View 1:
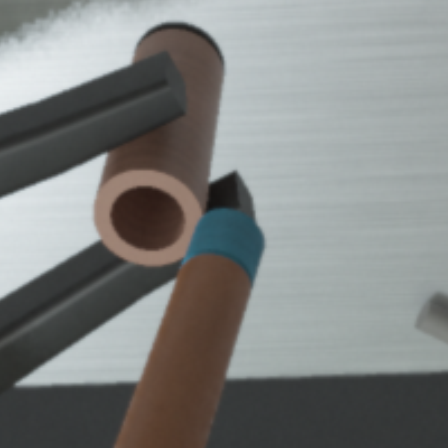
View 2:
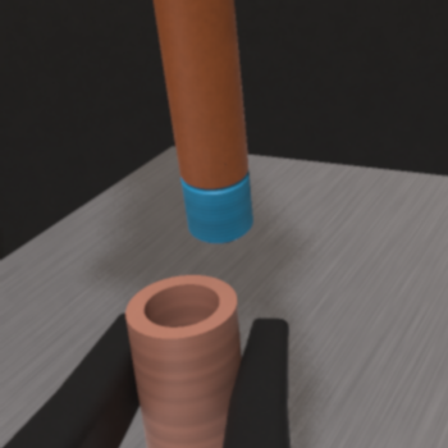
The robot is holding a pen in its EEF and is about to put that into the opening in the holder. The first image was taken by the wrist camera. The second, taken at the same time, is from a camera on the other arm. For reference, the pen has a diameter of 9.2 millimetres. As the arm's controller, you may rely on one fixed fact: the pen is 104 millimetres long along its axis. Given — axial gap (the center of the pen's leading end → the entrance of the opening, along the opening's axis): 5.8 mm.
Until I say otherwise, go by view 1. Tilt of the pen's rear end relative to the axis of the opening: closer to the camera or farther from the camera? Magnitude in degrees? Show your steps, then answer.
Leading end at [231, 234]
30 mm back along its center line: [178, 392]
If it were straight, that would be at [215, 377]
The difference has a component of 22.1 px farther from the camera
At about 6.99 px/mm, that's 22.1 / 6.99 = 3.2 mm
Its rear end leans asin(3.2 / 30) = 6° that way, so its leading end points closer to the camera
=> Farther, 6°
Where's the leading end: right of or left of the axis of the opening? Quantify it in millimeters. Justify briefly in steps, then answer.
Leading end at [231, 234], opening at [147, 218]
Gap along the axis ≈ 5.8 mm
Pushed straight in, it lands at [234, 210]
Its miss has a component of 83.9 px right
Scale that way ≈ 7.7 px/mm
Offset = 83.9 / 7.7 = 10.9 mm
=> Right, 10.9 mm
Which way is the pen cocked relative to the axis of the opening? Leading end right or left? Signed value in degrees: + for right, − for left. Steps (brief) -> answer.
Leading end at [231, 234]
30 mm back along its center line: [178, 392]
If it were straight, that would be at [215, 377]
The difference has a component of 33.0 px left
At about 8.99 px/mm, that's 33.0 / 8.99 = 3.7 mm
Its rear end leans asin(3.7 / 30) = 7° that way, so its leading end points right
=> 7
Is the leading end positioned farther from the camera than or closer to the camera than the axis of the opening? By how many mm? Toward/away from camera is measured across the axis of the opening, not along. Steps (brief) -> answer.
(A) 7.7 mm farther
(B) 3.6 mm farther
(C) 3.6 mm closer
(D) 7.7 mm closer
View 1: leading end at [231, 234], opening at [147, 218]
View 2: leading end at [221, 227], opening at [182, 304]
Let g be the gap along the axis, d the offset away from view 1's camera, and s the offset to the right in view 1
s ≈ 10.9 mm
In view 1 it looks -0.5 mm out along the axis: 0.53 g + 0.85 d - 0.05 s = -0.5
In view 2 it looks 10.1 mm out along the axis: 0.82 g - 0.46 d + 0.34 s = 10.1
Solving: g = 5.8 mm, d = -3.6 mm
=> C
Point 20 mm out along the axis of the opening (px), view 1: [130, 306]
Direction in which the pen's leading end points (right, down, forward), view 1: [0.13, -0.71, 0.69]
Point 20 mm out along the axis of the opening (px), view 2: [166, 171]
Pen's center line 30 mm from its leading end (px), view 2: [198, 37]
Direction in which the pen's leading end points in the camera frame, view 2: [-0.05, 0.81, 0.58]
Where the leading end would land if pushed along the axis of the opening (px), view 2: [224, 261]
